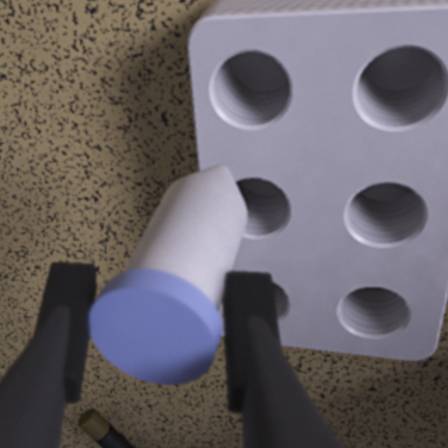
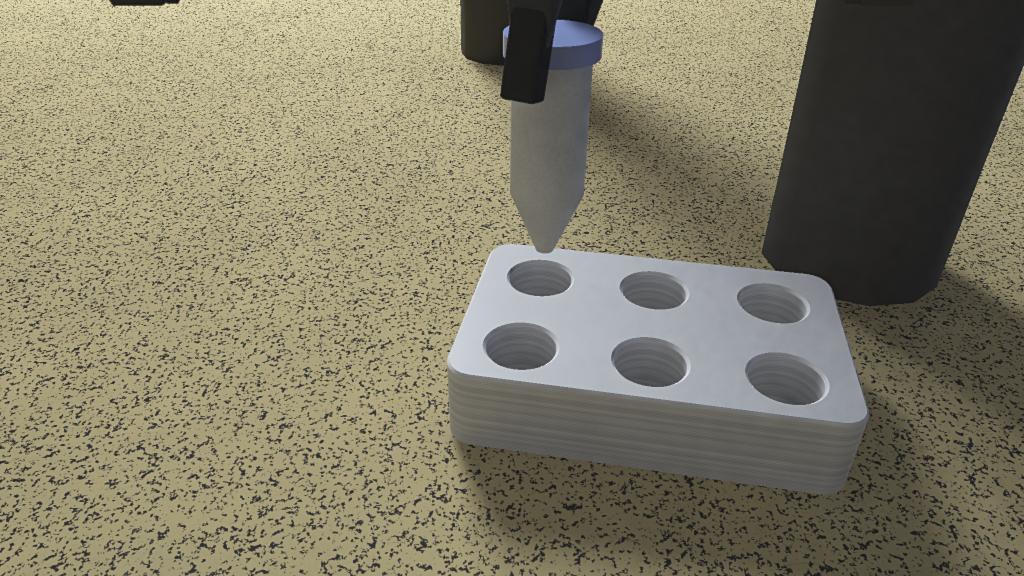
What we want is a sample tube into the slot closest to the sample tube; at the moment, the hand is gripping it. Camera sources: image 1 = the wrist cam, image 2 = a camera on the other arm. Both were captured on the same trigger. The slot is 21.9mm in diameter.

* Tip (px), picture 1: (220, 173)
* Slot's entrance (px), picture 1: (250, 91)
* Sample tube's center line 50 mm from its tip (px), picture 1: (165, 304)
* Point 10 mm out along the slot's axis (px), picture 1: (243, 106)
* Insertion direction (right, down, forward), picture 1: [0.30, -0.61, 0.73]
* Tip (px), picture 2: (544, 249)
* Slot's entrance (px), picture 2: (521, 345)
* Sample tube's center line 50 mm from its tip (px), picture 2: (551, 72)
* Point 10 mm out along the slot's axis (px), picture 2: (521, 318)
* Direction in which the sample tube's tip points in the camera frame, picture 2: [-0.01, 0.83, 0.55]
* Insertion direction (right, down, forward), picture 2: [-0.01, 0.83, 0.55]
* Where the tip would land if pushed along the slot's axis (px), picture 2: (540, 350)
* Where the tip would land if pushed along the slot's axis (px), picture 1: (246, 112)
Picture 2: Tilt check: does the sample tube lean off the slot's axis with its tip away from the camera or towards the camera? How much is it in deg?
0.0 degrees
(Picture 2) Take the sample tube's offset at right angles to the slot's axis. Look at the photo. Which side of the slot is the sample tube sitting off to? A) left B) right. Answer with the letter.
B
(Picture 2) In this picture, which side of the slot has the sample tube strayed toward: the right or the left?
It has strayed toward the right.
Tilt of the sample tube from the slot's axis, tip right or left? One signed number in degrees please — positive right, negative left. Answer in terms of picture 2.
0.0
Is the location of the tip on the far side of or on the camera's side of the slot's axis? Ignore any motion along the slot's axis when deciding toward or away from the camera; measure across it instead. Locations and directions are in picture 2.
Camera's side
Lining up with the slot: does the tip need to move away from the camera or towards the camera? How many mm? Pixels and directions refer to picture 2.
Away, 2 mm
